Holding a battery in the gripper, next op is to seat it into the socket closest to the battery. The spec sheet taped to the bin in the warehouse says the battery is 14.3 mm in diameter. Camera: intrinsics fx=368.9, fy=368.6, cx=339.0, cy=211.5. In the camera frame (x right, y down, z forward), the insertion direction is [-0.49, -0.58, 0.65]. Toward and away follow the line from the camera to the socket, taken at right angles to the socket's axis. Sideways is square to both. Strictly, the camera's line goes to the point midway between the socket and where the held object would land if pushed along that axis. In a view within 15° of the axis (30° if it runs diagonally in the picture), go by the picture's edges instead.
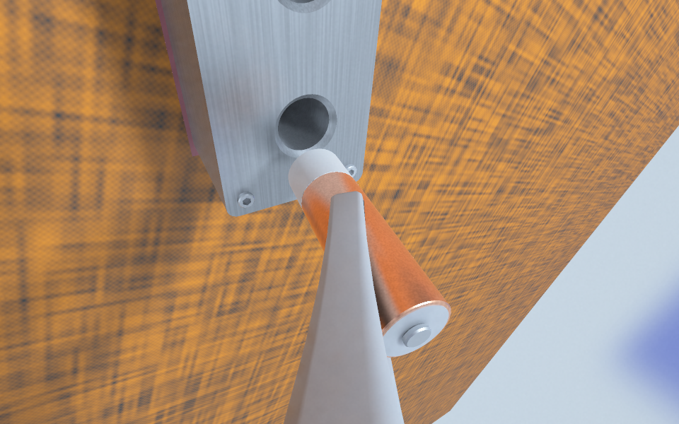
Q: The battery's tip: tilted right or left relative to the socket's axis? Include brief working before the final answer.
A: Tip at (314, 172)
50 mm back along its center line: (414, 332)
If it were straight, that would be at (443, 322)
The difference has a component of 26.0 px left
At about 5.96 px/mm, that's 26.0 / 5.96 = 4.4 mm
Its rear end leans asin(4.4 / 50) = 5° that way, so its tip points right
Final answer: Right
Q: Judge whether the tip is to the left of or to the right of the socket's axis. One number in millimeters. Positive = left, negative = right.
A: +6.5
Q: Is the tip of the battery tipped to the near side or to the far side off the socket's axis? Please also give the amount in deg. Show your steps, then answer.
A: Tip at (314, 172)
50 mm back along its center line: (414, 332)
If it were straight, that would be at (443, 322)
The difference has a component of 9.7 px to the near side
At about 2.14 px/mm, that's 9.7 / 2.14 = 4.5 mm
Its rear end leans asin(4.5 / 50) = 5° that way, so its tip points to the far side
Final answer: 5° to the far side
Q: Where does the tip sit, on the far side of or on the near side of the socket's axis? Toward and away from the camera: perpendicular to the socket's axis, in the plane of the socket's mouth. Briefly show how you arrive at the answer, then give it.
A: Tip at (314, 172), socket at (306, 127)
Gap along the axis ≈ 10.0 mm
Pushed straight in, it lands at (298, 154)
Its miss has a component of 13.5 px to the far side
Scale that way ≈ 2.98 px/mm
Offset = 13.5 / 2.98 = 4.5 mm
Final answer: Far side
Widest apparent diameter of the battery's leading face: 55 px
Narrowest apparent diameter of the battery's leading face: 44 px
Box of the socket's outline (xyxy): [280, 100, 331, 152]
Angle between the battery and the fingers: 23°
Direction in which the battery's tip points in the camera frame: [-0.38, -0.60, 0.71]
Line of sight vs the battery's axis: 38°
